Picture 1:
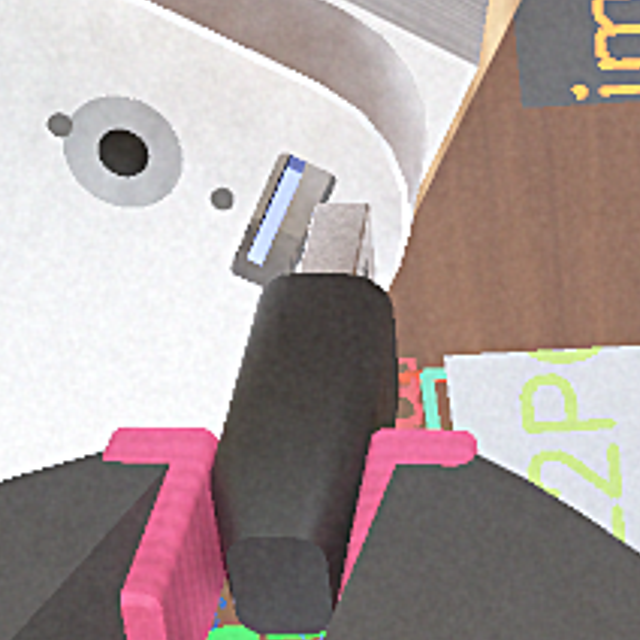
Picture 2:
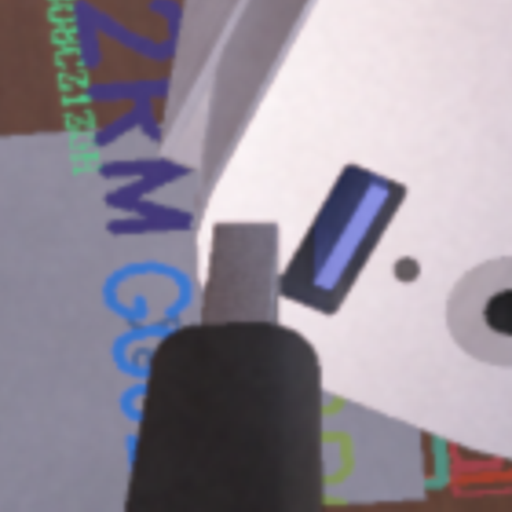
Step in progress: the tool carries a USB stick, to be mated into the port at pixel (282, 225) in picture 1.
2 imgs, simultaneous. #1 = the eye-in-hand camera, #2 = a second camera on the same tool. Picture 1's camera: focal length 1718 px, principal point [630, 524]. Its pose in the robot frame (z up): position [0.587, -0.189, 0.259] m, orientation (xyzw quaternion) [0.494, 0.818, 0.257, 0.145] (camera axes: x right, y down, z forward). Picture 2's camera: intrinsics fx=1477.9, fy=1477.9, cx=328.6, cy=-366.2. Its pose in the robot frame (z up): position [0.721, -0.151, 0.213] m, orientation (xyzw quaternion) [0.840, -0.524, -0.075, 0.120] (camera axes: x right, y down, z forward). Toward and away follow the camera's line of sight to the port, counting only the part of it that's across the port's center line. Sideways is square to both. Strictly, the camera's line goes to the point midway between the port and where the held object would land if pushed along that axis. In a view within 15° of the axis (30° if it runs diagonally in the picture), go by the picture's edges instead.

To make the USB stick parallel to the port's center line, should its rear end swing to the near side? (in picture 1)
Yes

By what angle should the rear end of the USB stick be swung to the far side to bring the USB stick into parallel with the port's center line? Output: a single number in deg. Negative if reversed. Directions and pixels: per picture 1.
-5.6

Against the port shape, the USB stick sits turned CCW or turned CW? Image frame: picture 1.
CCW

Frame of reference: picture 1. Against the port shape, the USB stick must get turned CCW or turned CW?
CW

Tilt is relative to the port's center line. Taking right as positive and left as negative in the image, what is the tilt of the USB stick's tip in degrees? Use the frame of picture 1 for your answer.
-1.9°

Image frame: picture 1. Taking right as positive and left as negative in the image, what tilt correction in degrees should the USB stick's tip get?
1.9°
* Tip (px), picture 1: [348, 264]
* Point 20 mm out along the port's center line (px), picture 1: [243, 335]
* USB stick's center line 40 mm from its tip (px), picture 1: [280, 587]
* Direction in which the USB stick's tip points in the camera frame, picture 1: [-0.01, -0.65, 0.76]
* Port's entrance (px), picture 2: [340, 240]
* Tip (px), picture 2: [247, 297]
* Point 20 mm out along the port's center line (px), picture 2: [342, 463]
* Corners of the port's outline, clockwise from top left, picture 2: [346, 159], [411, 187], [334, 318], [270, 292]
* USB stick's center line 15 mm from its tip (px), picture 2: [234, 455]
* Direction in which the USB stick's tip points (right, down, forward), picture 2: [0.00, -0.18, 0.98]
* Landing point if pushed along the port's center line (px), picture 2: [252, 235]
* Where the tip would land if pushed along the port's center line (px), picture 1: [357, 232]
